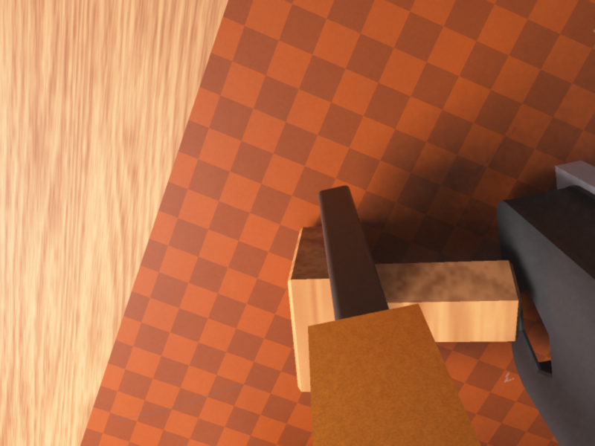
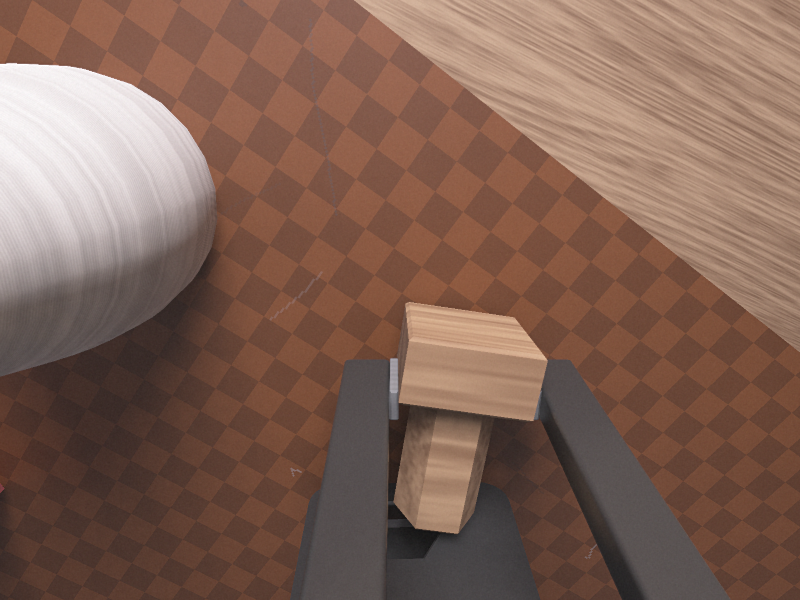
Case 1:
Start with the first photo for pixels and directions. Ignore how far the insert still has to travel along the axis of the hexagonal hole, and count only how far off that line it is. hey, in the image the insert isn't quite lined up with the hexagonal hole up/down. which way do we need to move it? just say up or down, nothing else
down

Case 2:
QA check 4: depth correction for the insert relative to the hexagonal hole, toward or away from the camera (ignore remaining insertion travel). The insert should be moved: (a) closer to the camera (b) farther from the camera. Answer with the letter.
b

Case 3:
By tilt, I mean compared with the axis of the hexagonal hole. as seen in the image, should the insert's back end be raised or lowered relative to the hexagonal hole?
it should be lowered.

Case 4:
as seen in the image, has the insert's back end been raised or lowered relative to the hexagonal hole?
it's been raised.
